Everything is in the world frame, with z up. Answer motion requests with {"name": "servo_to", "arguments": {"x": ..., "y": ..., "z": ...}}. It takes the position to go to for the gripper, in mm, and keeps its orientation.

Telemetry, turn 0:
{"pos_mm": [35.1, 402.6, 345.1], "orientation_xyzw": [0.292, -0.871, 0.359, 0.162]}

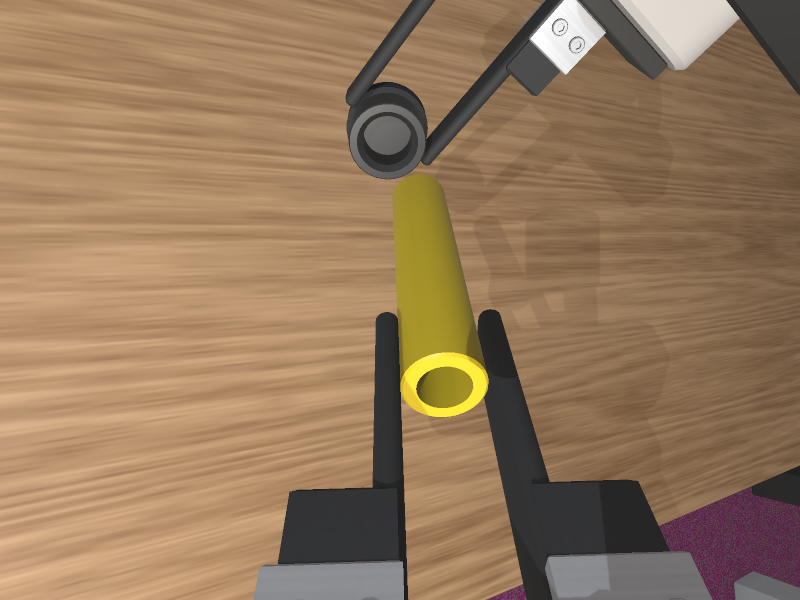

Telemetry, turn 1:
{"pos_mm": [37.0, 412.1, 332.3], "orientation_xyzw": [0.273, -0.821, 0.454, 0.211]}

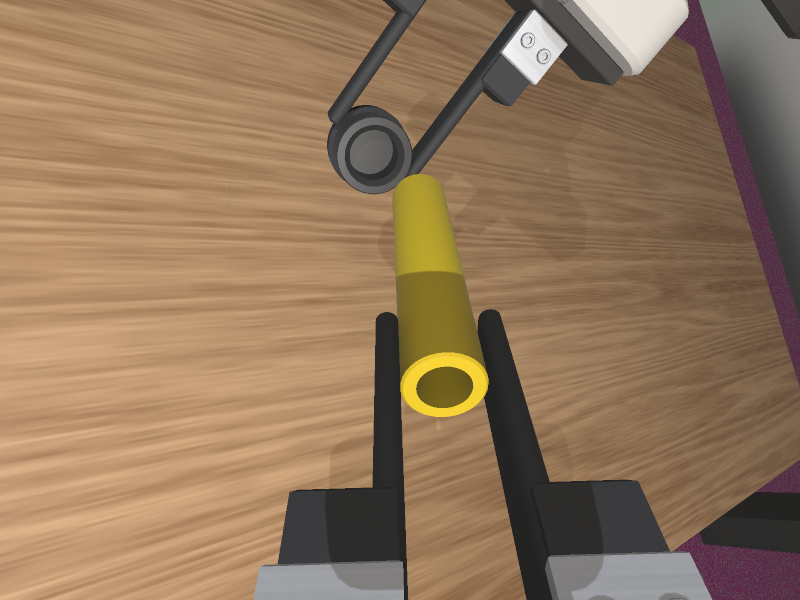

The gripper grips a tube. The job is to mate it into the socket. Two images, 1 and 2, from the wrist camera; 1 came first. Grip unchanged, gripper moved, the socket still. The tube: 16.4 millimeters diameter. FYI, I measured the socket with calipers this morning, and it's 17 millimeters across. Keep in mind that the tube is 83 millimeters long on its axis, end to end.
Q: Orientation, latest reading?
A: [0.273, -0.821, 0.454, 0.211]
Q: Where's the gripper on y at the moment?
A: 412.1
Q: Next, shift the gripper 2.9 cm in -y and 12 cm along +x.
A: {"name": "servo_to", "arguments": {"x": 157.0, "y": 383.1, "z": 332.3}}
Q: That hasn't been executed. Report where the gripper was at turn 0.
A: [35.1, 402.6, 345.1]
